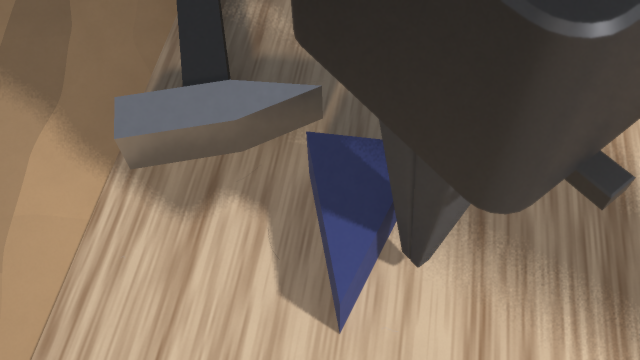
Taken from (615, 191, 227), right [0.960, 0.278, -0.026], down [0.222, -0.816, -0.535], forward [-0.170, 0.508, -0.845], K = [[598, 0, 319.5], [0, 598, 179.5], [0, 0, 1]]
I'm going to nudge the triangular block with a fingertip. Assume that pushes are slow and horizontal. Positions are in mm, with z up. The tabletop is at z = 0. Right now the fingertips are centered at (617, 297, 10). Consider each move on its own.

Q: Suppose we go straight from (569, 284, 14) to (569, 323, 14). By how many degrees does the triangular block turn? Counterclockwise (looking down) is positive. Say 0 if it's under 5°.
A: -14

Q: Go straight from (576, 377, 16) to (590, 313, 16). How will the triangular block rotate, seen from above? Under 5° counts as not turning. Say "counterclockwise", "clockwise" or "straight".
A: straight
